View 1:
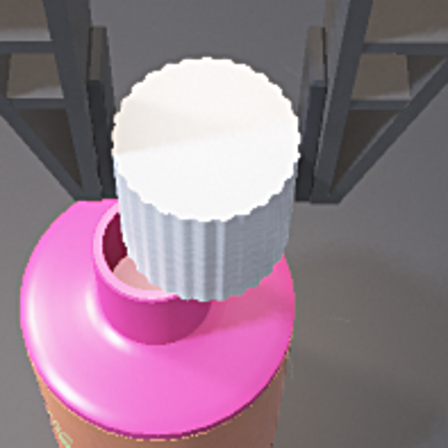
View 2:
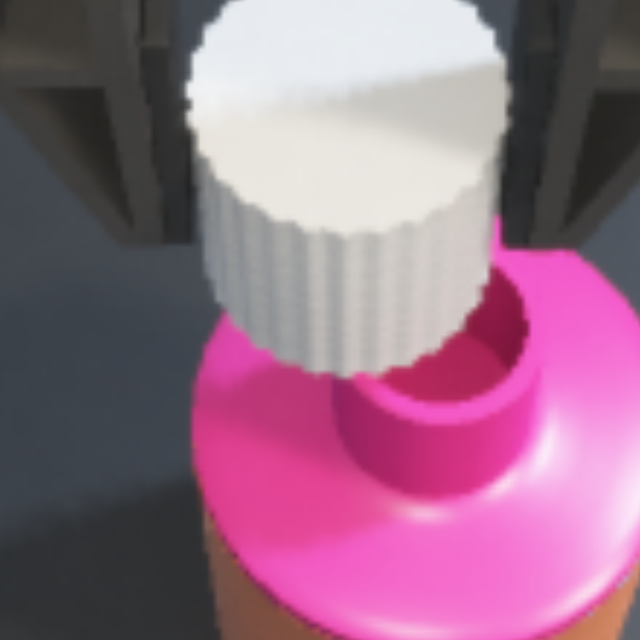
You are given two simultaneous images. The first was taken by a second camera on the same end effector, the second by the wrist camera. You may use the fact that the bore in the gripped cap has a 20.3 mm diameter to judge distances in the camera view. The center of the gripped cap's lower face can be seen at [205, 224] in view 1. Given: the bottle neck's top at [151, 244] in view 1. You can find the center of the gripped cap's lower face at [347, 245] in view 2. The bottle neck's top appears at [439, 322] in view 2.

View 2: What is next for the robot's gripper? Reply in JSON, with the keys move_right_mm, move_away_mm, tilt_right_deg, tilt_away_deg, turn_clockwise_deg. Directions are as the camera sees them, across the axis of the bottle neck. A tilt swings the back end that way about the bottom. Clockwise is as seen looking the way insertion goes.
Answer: {"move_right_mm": 8.2, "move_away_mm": -1.5, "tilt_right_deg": 0, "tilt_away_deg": 0, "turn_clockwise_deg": 0}
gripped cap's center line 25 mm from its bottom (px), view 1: [205, 136]
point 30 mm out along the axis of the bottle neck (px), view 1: [144, 146]
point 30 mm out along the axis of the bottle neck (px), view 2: [454, 152]
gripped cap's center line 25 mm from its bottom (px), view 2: [347, 91]
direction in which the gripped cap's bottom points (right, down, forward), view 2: [0.07, 0.51, 0.86]
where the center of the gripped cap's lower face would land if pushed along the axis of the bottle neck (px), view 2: [346, 302]
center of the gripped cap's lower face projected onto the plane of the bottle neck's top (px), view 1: [205, 256]
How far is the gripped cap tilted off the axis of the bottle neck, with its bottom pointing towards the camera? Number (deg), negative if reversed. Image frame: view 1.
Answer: 0
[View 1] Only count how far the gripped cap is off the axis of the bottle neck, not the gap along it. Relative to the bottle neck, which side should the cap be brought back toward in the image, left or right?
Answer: Left
